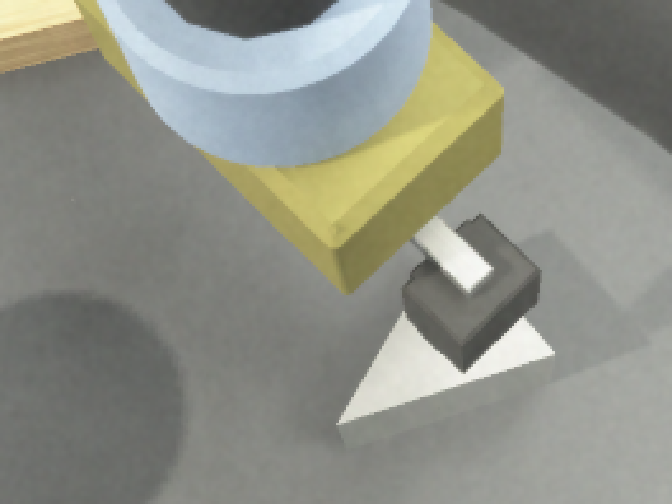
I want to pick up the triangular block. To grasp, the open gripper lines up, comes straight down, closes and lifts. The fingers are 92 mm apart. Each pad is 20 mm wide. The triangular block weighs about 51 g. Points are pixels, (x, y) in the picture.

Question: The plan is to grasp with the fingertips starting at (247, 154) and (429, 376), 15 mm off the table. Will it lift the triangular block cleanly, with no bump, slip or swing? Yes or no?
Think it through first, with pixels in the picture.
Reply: Way in: a finger hits the triangular block at (403, 381).
Answer: No
